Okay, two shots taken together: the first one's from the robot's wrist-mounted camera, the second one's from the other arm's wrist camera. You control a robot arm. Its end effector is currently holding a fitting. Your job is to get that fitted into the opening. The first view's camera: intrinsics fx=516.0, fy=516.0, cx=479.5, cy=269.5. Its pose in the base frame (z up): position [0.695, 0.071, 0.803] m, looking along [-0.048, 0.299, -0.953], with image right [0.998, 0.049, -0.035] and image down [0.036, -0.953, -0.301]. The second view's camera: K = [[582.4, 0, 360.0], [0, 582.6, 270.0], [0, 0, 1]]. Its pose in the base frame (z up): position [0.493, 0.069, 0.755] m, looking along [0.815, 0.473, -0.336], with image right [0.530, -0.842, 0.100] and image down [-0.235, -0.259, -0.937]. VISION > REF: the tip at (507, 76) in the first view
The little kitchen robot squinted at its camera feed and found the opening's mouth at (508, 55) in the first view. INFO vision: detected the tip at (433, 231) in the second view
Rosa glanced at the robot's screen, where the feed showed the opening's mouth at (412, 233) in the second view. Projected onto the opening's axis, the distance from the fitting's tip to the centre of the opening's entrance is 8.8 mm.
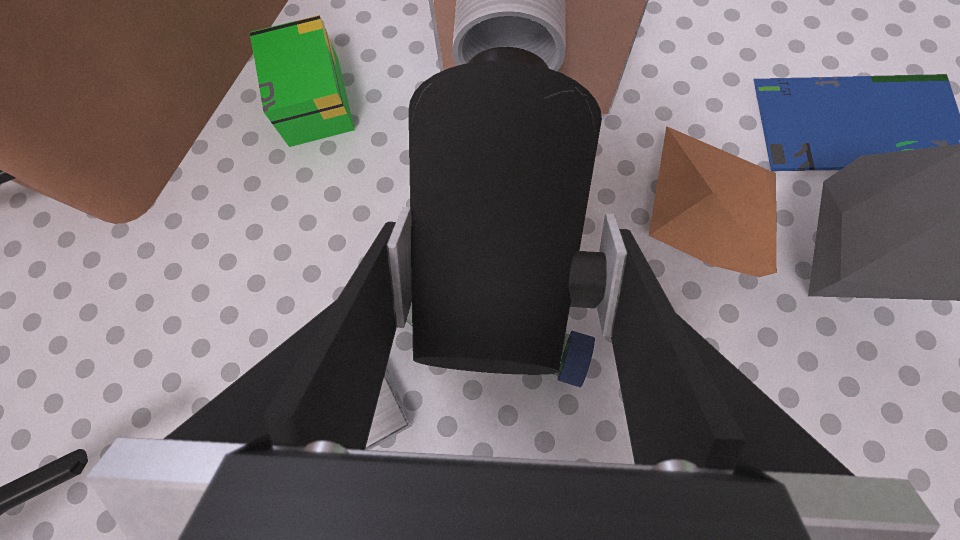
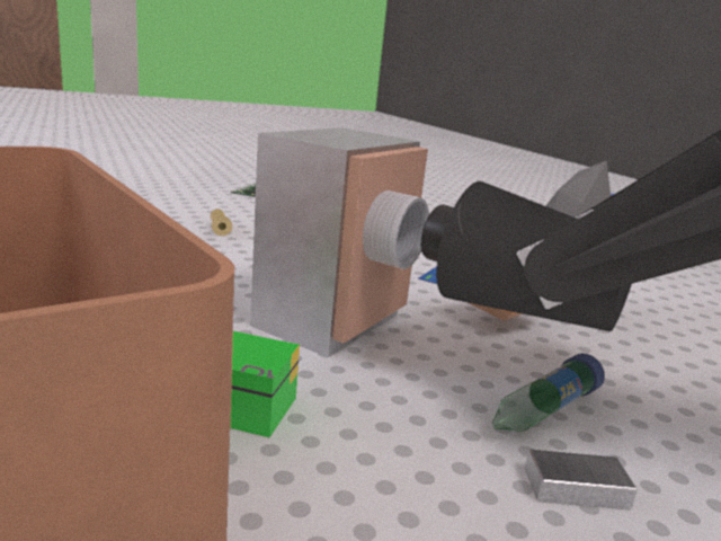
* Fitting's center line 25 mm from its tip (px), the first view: (500, 168)
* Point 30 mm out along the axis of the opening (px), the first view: (504, 159)
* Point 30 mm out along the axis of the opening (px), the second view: (484, 252)
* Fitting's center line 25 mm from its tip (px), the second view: (494, 249)
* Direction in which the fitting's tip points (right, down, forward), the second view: [-0.82, -0.29, 0.49]
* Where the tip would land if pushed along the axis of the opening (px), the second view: (413, 226)
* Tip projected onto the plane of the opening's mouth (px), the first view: (508, 46)

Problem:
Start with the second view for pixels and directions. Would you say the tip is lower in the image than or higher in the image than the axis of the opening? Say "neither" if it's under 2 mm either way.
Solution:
Higher

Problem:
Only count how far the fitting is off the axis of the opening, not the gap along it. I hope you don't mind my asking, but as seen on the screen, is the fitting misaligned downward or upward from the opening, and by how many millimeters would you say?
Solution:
Upward, 2.9 mm

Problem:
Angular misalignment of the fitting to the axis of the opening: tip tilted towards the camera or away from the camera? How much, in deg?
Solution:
1° away

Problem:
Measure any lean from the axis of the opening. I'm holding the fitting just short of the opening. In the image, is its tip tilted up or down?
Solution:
Up

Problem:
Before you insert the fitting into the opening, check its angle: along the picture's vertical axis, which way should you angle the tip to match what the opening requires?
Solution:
Down

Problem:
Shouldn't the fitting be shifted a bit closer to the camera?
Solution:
No

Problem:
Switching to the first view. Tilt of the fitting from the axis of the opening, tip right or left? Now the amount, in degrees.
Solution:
2° right

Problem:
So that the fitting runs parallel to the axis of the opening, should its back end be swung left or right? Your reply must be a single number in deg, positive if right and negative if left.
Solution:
2
